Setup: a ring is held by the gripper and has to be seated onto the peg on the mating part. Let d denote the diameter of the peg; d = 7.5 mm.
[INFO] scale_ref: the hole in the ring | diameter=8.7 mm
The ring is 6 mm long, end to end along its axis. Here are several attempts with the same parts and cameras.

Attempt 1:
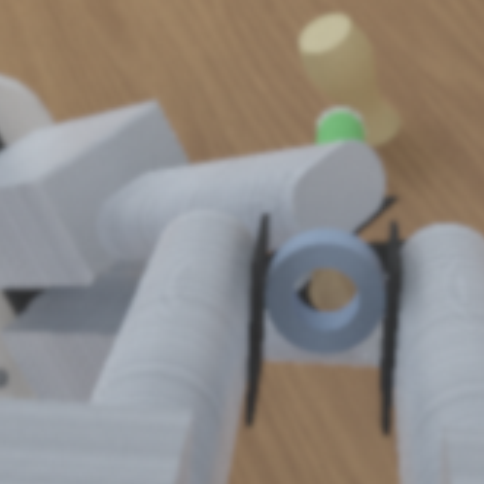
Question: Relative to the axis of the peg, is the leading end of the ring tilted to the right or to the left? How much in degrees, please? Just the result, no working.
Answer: 0.0°
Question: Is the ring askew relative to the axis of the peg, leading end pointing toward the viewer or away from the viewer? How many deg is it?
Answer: 0.0°
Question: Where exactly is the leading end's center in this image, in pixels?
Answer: (326, 282)
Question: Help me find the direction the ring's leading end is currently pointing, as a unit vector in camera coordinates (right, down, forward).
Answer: [0.03, -0.26, 0.96]

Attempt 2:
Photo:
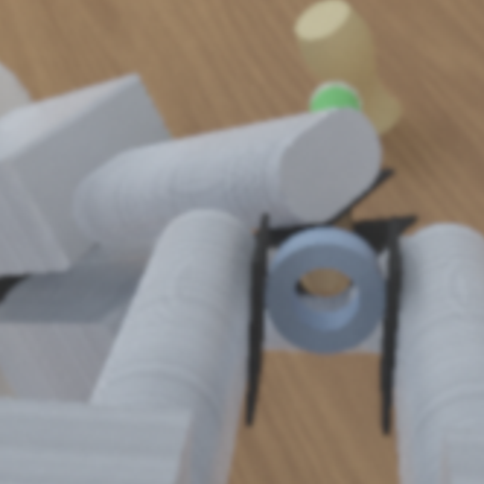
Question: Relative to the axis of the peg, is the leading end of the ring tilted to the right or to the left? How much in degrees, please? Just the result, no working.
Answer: 0.0°
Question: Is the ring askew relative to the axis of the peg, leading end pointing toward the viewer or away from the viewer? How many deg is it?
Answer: 0.0°
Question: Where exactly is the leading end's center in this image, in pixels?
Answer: (326, 282)
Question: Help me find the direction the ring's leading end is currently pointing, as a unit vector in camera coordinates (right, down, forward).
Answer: [0.03, -0.26, 0.96]

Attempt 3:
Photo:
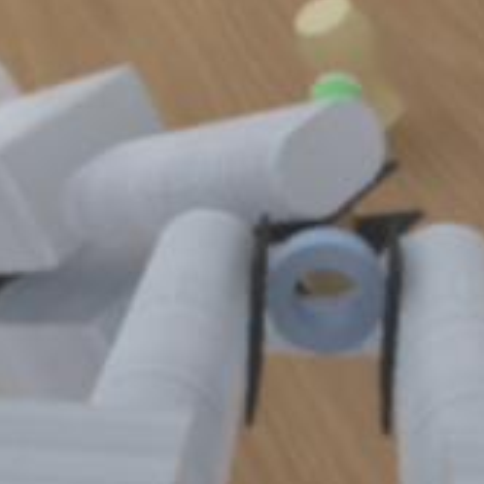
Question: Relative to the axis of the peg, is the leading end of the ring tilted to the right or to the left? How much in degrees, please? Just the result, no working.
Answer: 0.0°
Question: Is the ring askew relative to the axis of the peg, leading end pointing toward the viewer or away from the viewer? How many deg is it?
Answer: 0.0°
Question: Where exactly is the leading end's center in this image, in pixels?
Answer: (326, 282)
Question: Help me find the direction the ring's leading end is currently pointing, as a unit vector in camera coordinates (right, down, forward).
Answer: [0.03, -0.26, 0.96]

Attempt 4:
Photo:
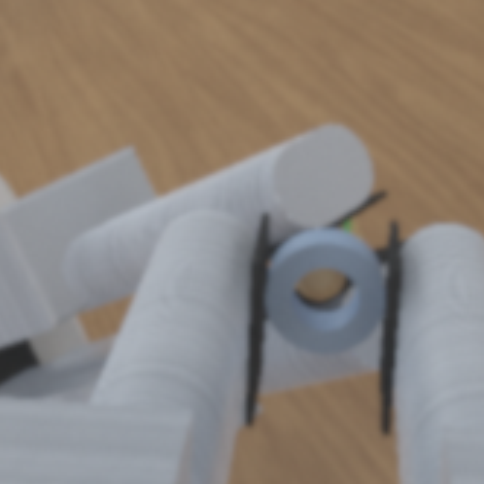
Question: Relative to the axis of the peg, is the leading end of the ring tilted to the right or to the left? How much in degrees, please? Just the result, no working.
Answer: 1.1° left
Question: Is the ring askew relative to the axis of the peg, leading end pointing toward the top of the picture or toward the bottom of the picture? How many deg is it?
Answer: 13.0° up
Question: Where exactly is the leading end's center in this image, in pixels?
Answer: (325, 282)
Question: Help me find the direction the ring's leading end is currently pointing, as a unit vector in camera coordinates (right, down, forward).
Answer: [0.00, -0.27, 0.96]

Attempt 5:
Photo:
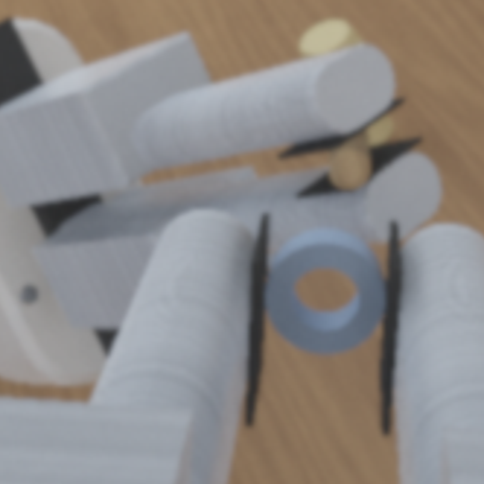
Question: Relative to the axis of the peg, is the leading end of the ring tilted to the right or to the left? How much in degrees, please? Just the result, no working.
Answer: 0.3° right
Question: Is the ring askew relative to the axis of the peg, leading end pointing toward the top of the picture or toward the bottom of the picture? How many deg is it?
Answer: 2.7° up
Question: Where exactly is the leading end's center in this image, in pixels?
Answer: (326, 282)
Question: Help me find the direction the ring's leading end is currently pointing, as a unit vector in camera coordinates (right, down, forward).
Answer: [0.03, -0.26, 0.96]

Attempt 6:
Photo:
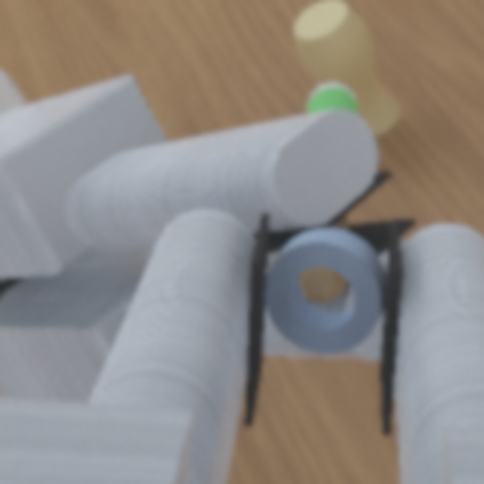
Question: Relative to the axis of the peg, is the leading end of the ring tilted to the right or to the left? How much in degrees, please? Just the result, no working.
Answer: 11.4° right
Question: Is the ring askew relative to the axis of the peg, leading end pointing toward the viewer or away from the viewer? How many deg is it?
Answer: 0.2° away
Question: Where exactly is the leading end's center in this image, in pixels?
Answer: (331, 282)
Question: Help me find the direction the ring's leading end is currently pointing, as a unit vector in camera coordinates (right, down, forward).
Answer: [0.23, -0.24, 0.94]

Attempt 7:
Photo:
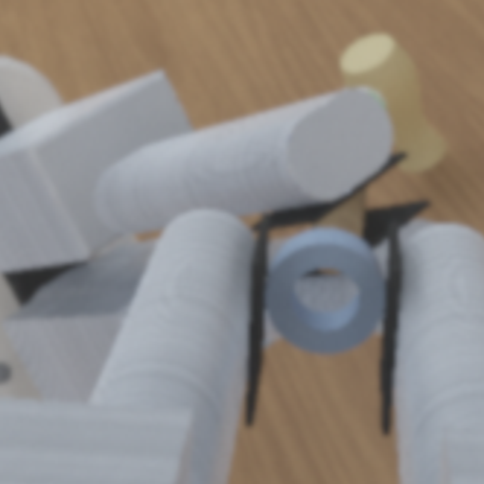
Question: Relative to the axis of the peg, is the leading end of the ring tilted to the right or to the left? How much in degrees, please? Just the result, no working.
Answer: 3.4° left
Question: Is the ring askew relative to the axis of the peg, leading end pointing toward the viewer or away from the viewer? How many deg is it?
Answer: 2.2° toward
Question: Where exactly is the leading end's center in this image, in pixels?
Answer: (326, 282)
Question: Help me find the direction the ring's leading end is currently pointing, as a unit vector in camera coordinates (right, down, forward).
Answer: [0.03, -0.26, 0.96]
